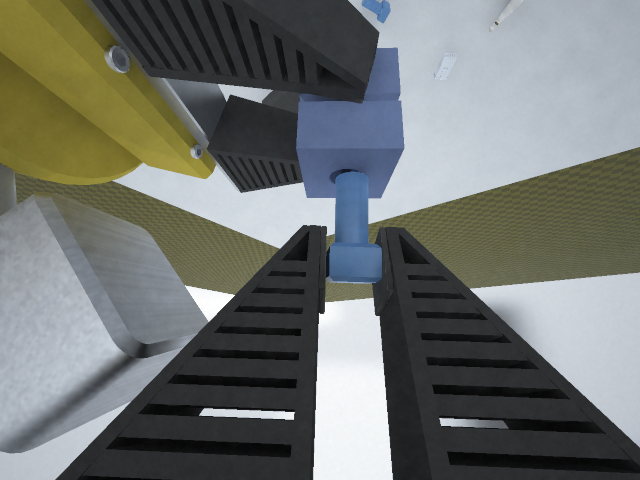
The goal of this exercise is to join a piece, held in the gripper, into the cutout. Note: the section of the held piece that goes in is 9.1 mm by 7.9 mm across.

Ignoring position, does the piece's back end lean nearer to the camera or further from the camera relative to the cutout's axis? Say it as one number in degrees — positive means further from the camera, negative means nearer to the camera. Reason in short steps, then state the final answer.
Tip at (351, 178)
20 mm back along its center line: (351, 260)
If it were straight, that would be at (352, 259)
The difference has a component of 1.0 px further from the camera
At about 0.79 px/mm, that's 1.0 / 0.79 = 1.3 mm
Its back end leans asin(1.3 / 20) = 4° that way, so its tip points nearer to the camera
Answer: 4
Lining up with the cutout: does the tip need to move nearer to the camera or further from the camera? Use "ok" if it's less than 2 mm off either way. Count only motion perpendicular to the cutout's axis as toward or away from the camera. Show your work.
Tip at (351, 178), cutout at (346, 177)
Gap along the axis ≈ 1.7 mm
Pushed straight in, it lands at (351, 172)
Its miss has a component of 5.3 px nearer to the camera
Scale that way ≈ 2.0 px/mm
Offset = 5.3 / 2.0 = 2.6 mm
Answer: further
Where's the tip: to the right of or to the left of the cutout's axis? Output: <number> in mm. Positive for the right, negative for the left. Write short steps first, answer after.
Tip at (351, 178), cutout at (346, 177)
Gap along the axis ≈ 1.7 mm
Pushed straight in, it lands at (351, 172)
Its miss has a component of 5.7 px to the right
Scale that way ≈ 4.02 px/mm
Offset = 5.7 / 4.02 = 1.4 mm
Answer: 1.4
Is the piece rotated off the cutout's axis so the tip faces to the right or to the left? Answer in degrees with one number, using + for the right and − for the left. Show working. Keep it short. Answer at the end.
Tip at (351, 178)
20 mm back along its center line: (351, 260)
If it were straight, that would be at (352, 259)
The difference has a component of 1.0 px to the left
At about 4.47 px/mm, that's 1.0 / 4.47 = 0.2 mm
Its back end leans asin(0.2 / 20) = 1° that way, so its tip points to the right
Answer: 1
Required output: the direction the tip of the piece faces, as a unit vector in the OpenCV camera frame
[0.03, -0.98, 0.19]
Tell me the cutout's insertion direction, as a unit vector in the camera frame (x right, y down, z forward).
[0.03, -0.97, 0.25]
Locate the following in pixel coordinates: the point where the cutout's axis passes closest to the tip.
(346, 184)
